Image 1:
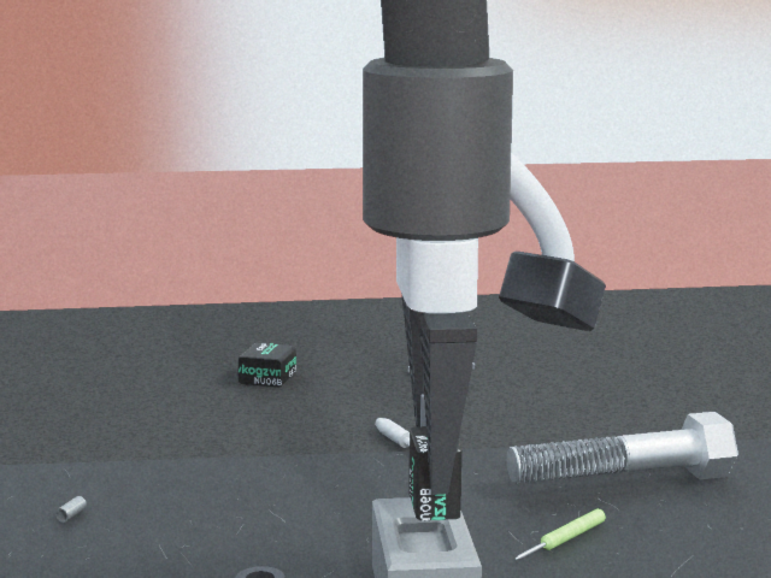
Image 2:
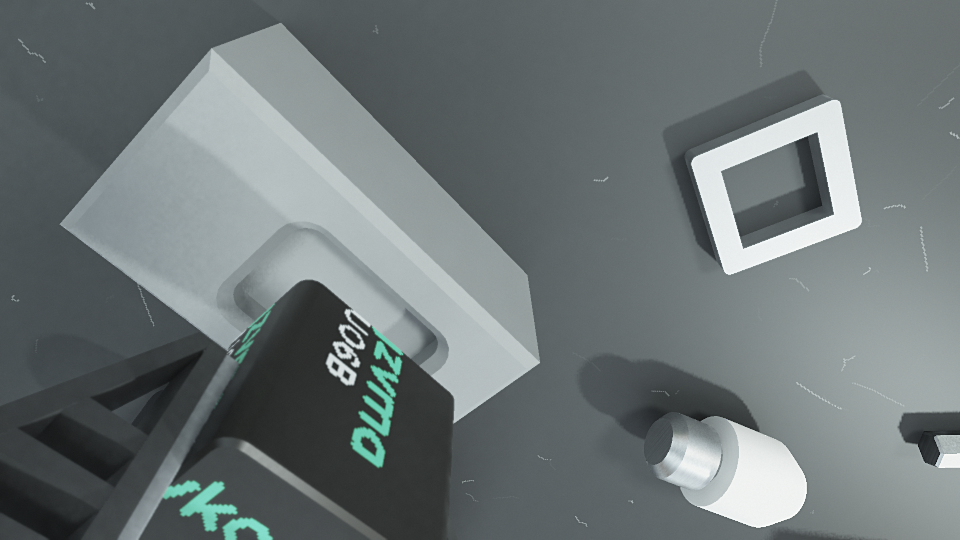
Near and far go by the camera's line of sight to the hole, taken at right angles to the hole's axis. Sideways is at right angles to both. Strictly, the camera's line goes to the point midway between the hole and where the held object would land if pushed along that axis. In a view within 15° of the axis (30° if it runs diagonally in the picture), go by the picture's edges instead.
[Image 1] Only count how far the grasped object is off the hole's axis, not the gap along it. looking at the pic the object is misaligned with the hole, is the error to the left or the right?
to the right
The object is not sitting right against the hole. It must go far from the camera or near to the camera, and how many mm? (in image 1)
Far from the camera, by 1.9 mm.
